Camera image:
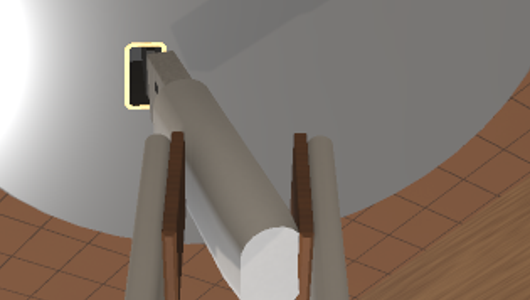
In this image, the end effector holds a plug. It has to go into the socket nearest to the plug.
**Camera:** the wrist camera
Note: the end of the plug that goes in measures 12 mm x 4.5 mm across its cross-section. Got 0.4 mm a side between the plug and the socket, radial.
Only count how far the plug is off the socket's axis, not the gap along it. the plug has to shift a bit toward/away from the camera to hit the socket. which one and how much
away, 1.5 mm
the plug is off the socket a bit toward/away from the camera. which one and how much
toward, 1.5 mm
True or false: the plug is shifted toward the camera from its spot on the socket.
True
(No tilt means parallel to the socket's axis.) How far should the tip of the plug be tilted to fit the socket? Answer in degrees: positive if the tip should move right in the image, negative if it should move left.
+11°
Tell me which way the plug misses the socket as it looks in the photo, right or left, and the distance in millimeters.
Right, 2.5 millimeters
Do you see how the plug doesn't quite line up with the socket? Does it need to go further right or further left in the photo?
It needs to go further left.
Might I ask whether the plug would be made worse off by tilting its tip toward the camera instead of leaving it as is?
No
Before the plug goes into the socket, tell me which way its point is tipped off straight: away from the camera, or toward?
Away
